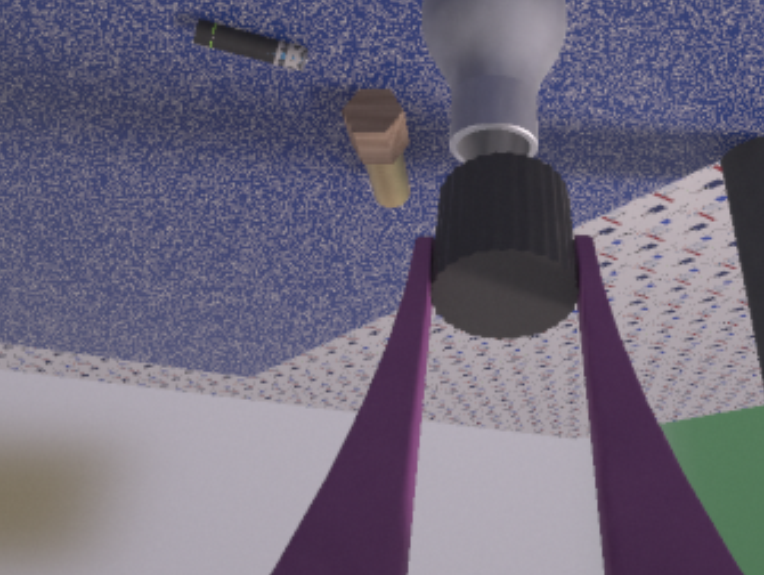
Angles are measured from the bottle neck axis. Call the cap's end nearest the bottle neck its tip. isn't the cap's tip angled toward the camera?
no

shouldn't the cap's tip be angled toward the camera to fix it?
yes

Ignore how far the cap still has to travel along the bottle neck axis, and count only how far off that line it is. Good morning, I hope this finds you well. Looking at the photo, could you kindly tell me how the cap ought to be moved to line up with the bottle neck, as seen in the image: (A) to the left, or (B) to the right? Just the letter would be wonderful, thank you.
A

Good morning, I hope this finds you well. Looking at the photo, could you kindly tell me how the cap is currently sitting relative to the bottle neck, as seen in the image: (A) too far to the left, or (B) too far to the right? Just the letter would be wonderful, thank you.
B

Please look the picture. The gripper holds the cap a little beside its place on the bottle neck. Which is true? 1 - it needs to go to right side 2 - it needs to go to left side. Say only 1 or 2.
2

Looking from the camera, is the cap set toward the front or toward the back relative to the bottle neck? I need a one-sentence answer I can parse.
It is set toward the front.

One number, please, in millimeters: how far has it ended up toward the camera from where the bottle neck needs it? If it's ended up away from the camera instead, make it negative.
+4.6 mm
